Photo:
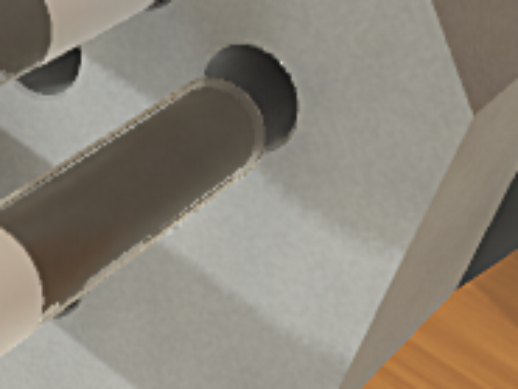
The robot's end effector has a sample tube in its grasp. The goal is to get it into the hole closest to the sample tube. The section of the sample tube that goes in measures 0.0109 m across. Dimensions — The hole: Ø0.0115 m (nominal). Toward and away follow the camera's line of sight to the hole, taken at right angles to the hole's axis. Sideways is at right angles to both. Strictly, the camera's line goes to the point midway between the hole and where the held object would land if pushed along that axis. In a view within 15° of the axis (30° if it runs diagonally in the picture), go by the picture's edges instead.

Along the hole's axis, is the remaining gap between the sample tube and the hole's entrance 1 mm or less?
No
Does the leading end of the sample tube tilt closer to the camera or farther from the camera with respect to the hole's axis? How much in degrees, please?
Farther, 0.2°
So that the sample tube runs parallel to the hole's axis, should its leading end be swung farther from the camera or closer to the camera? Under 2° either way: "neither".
neither
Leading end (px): (222, 124)
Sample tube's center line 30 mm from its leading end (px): (68, 229)
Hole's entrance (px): (247, 97)
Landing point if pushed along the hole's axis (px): (250, 105)
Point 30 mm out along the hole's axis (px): (100, 195)
